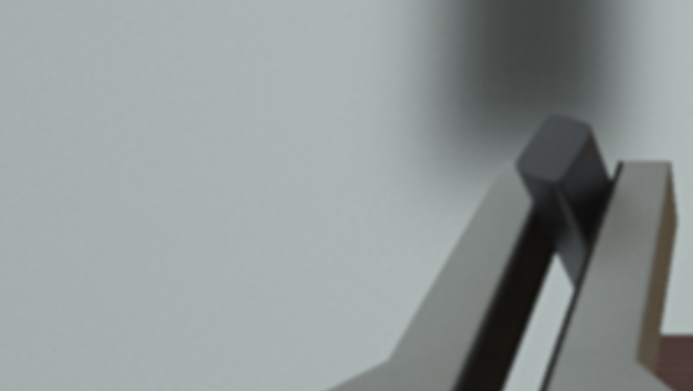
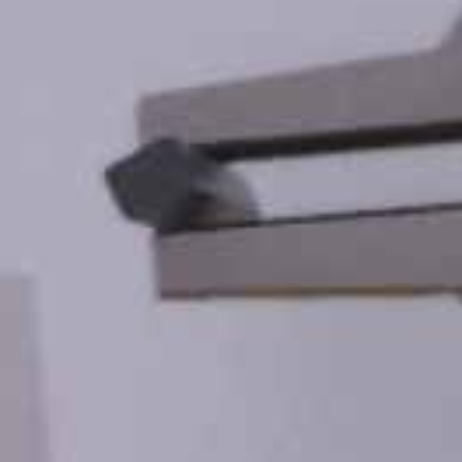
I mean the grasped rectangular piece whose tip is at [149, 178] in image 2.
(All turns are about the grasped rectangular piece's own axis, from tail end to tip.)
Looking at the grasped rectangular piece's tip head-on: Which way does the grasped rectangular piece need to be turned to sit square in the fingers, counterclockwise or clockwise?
clockwise
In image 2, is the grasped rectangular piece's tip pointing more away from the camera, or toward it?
toward
